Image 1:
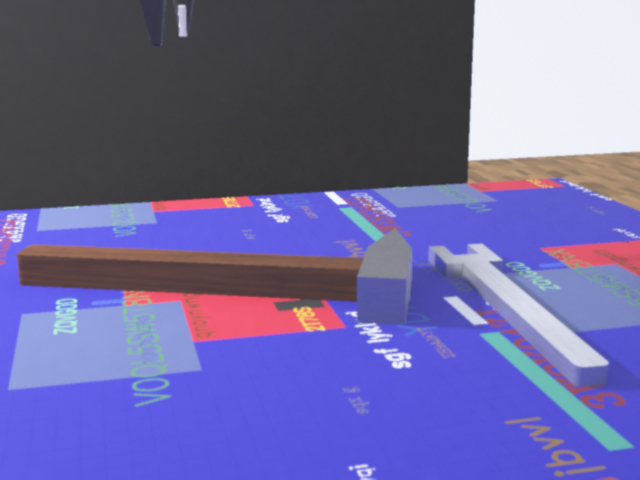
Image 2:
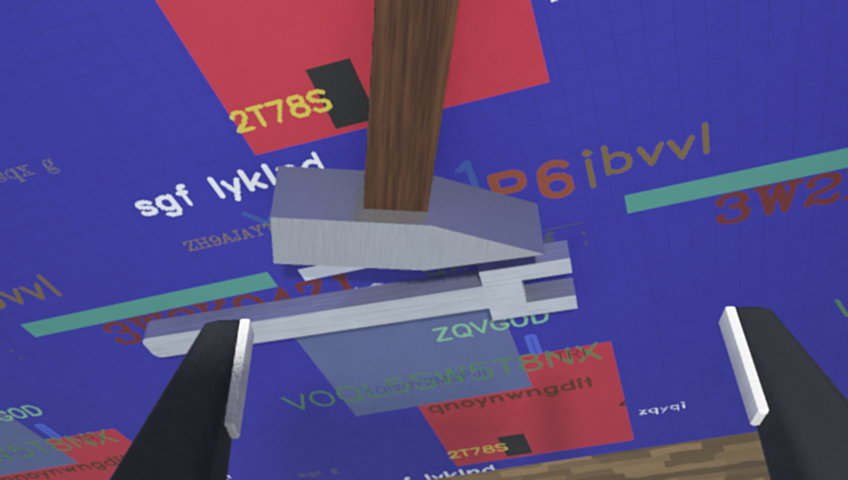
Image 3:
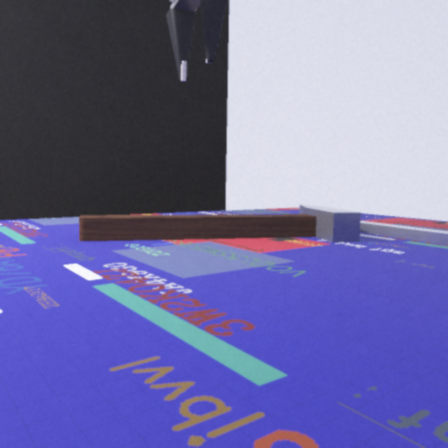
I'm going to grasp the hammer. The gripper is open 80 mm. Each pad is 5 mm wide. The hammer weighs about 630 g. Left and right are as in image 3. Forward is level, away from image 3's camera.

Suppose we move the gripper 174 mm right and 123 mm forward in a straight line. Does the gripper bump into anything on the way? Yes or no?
No
